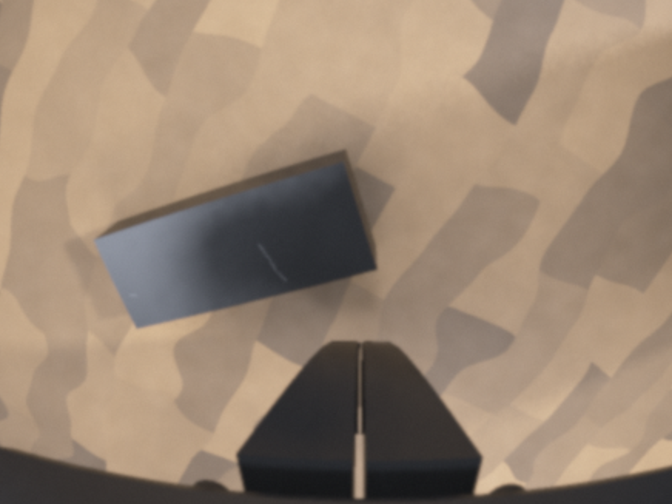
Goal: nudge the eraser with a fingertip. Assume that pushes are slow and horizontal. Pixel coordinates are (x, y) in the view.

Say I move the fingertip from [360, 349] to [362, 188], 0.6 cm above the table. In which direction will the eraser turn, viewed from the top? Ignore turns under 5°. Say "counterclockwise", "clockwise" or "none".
counterclockwise
